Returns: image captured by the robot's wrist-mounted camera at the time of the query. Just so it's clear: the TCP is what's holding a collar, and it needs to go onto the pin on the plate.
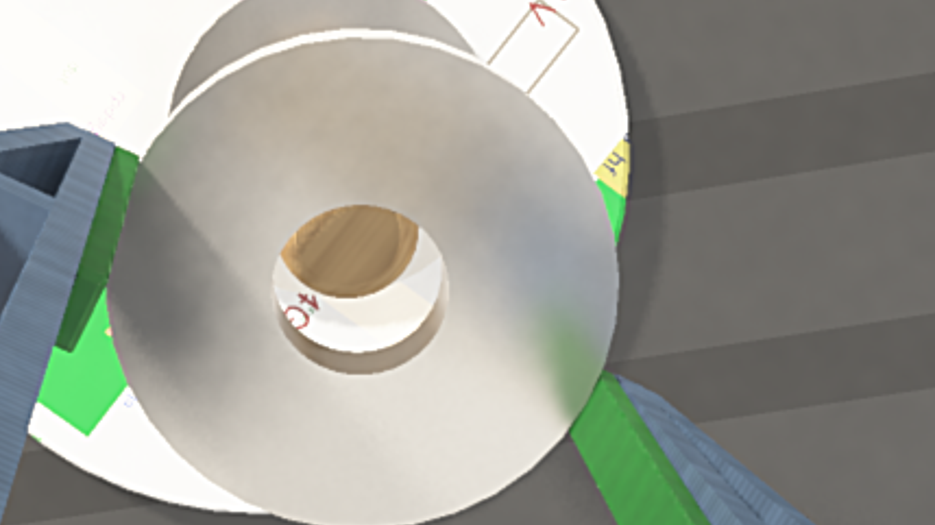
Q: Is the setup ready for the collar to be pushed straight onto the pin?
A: Yes. It's lined up and straight, so guide it straight on.
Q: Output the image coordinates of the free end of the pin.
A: (348, 235)
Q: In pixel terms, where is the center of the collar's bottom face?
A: (356, 270)
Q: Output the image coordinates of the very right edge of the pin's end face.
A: (399, 227)
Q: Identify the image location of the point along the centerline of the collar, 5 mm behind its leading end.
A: (359, 289)
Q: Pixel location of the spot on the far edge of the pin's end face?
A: (356, 284)
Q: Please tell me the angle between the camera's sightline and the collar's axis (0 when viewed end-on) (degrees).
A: 17°
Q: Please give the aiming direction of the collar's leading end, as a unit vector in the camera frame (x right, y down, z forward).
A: [0.04, -0.17, 0.99]
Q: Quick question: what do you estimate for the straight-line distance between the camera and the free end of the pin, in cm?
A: 12.8 cm
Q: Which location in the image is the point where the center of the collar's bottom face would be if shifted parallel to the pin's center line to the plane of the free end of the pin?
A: (350, 235)
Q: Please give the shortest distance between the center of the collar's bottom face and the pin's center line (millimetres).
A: 0.2 mm
